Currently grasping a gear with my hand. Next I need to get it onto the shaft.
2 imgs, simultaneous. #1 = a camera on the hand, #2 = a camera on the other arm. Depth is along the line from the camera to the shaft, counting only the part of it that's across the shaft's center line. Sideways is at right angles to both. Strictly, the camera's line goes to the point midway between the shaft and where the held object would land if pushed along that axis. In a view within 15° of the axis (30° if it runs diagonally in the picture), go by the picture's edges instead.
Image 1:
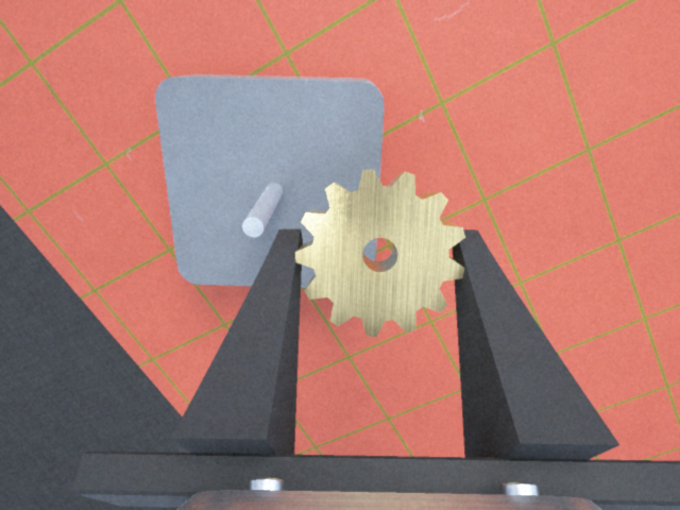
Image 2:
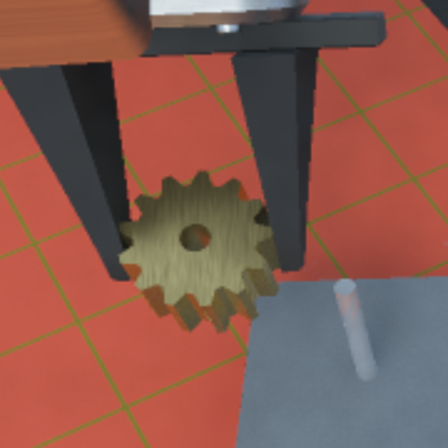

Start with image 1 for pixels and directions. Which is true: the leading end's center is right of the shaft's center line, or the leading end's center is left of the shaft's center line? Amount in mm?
Right, 29.9 mm
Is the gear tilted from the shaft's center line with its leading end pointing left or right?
Right
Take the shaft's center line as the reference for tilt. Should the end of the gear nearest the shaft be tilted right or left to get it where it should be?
left
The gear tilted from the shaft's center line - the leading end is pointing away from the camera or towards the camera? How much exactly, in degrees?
Away, 14 degrees
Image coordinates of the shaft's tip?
(253, 227)
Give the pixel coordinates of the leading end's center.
(377, 246)
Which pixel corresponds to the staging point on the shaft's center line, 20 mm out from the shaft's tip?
(233, 260)
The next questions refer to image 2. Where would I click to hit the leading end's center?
(211, 267)
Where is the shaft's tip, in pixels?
(344, 286)
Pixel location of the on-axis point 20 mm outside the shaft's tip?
(328, 225)
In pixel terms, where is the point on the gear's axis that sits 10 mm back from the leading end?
(199, 245)
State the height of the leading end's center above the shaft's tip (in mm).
6.7 mm
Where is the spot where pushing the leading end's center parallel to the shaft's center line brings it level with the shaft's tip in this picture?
(219, 286)
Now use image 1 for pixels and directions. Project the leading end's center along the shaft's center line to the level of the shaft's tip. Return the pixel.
(376, 236)
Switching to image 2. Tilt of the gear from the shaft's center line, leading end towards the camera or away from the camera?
Away
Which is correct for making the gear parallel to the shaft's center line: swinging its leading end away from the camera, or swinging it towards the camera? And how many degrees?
Towards, 15 degrees
